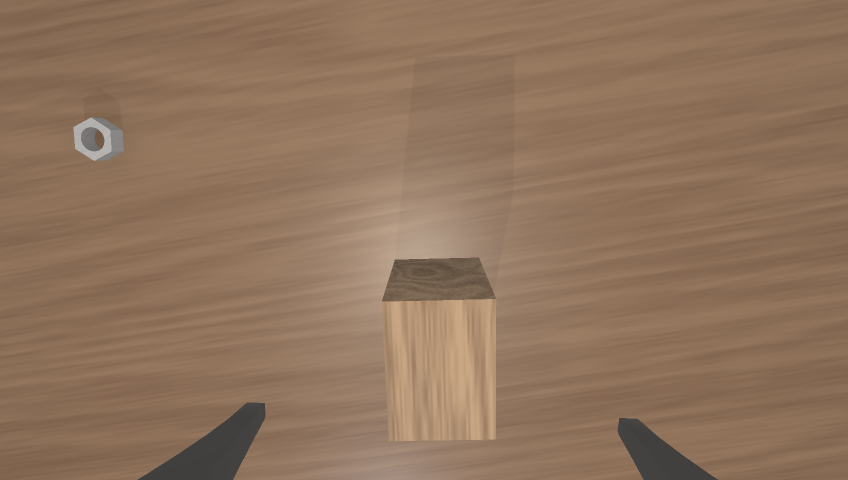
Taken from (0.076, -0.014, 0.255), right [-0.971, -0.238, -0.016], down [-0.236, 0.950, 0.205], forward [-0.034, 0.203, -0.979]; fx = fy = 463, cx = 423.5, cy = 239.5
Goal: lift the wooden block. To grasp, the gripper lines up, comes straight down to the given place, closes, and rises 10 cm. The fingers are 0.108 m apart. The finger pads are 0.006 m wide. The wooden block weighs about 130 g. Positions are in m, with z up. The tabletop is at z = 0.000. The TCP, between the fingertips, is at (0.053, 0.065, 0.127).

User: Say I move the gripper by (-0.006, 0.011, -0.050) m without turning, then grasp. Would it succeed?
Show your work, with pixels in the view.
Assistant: Open fingertips: (317, 368) and (577, 379)
Their height above the table: 0.078 m
Way in: clear.
Between the pads: nothing. They close 0.007 m short of it.
Answer: No

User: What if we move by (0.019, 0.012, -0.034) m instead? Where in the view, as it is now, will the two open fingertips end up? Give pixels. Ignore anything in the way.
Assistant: (242, 375) and (524, 386)
